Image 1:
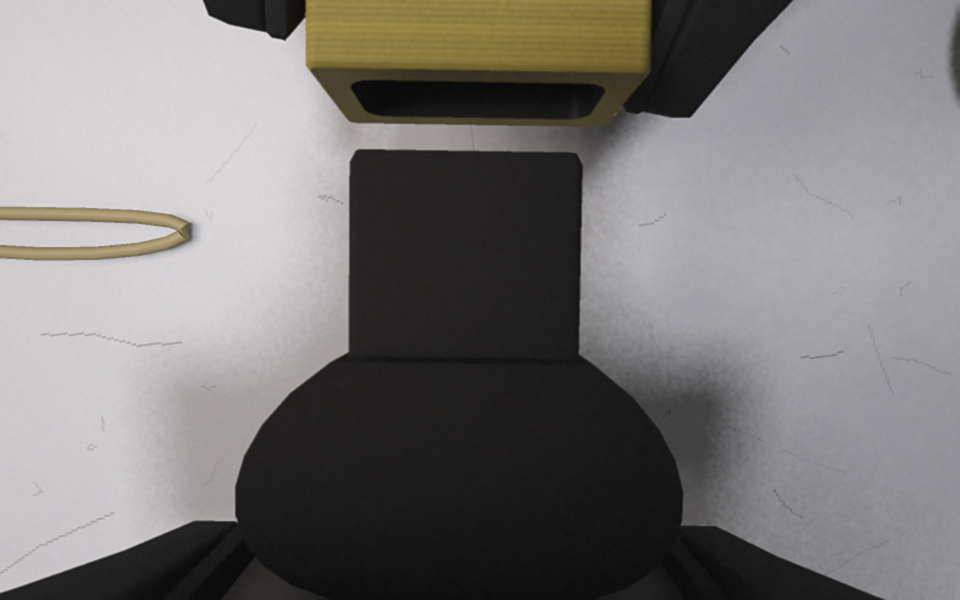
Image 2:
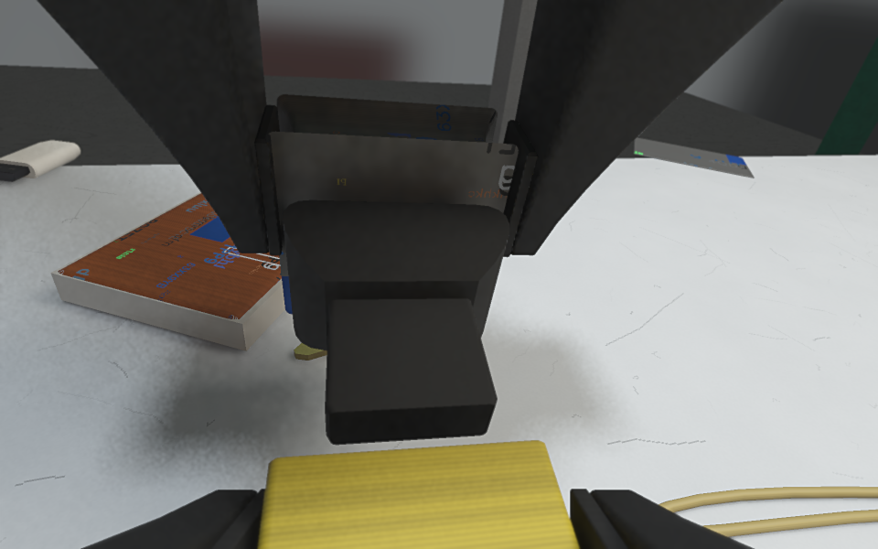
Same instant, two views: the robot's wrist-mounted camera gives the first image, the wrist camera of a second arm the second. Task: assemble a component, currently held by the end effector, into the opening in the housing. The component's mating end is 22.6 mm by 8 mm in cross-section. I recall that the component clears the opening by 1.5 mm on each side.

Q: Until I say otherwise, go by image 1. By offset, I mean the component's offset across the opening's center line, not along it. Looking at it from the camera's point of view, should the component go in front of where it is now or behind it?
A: behind
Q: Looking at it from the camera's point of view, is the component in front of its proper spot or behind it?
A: front
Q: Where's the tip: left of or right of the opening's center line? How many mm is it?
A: left, 1.0 mm
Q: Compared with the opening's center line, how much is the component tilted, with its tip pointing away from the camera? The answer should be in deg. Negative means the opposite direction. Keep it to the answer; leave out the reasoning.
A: -1
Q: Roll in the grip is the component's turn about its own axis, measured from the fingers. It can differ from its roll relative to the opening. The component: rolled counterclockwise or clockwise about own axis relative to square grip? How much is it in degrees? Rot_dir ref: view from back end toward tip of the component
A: 0 degrees
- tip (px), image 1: (467, 159)
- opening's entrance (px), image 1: (477, 101)
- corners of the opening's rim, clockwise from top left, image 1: (344, 79), (610, 83), (587, 119), (368, 116)
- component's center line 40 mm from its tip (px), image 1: (462, 544)
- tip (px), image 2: (412, 424)
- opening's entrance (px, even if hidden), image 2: (408, 482)
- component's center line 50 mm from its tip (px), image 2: (388, 213)
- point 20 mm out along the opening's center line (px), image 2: (396, 355)
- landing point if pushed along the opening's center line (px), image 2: (418, 473)
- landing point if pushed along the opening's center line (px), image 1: (467, 94)
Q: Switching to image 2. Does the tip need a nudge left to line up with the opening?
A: yes
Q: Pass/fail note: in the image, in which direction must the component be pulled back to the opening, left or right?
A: Left
